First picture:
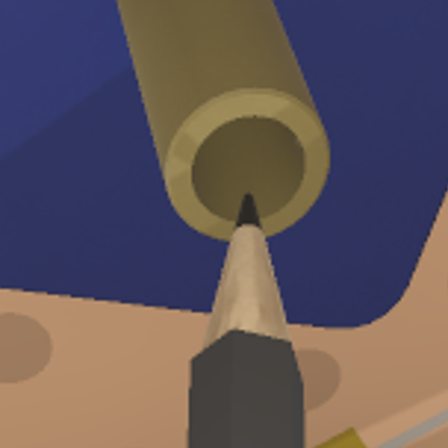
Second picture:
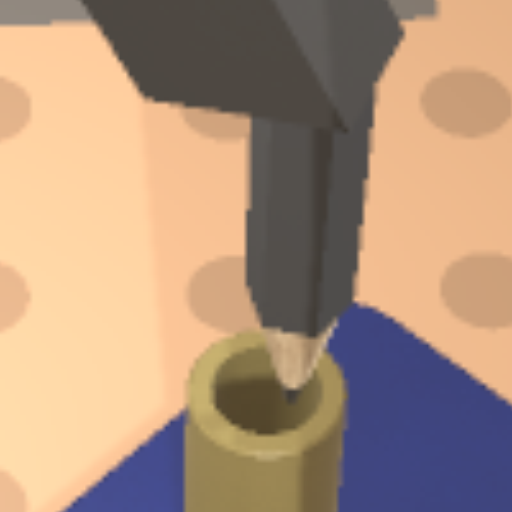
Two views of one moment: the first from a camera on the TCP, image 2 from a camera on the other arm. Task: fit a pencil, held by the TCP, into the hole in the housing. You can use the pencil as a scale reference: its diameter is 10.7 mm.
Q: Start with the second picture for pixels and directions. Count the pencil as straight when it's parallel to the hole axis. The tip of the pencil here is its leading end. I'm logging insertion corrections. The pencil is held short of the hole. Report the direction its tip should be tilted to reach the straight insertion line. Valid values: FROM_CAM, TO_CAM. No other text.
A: TO_CAM
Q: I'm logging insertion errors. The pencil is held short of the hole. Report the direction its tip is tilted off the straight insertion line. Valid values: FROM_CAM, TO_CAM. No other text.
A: FROM_CAM
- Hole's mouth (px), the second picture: [266, 390]
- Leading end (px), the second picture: [291, 399]
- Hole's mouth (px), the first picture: [248, 170]
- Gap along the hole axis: 0.3 mm
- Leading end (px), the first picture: [248, 198]
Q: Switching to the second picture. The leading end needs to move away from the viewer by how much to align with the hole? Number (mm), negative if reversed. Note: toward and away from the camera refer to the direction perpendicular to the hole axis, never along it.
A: 1.2
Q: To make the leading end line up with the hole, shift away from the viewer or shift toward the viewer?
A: Away
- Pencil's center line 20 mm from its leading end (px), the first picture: [247, 337]
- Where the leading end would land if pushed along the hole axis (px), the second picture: [291, 400]
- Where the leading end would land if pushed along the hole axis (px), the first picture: [247, 196]
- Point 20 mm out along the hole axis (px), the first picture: [289, 292]
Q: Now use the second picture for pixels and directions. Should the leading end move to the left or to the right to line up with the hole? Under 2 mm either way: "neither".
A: Left
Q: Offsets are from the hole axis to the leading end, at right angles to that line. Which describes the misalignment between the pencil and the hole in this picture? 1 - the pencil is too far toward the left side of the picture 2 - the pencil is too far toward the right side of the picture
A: 2
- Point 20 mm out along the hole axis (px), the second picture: [273, 266]
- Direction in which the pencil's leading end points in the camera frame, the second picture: [0.08, 0.48, 0.88]
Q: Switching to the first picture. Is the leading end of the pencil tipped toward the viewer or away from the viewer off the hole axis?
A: Toward
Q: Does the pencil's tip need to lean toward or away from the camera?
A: It needs to lean away from the camera.
